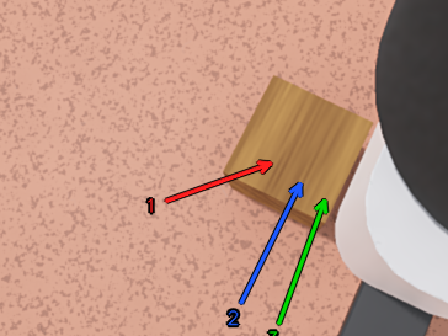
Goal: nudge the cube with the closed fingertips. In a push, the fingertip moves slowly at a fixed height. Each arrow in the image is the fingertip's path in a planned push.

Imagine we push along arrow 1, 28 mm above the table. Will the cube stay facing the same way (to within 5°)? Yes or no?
Yes

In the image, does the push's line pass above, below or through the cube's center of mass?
Through it

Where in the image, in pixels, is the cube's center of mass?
(297, 157)

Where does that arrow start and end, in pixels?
From (166, 200) to (269, 163)
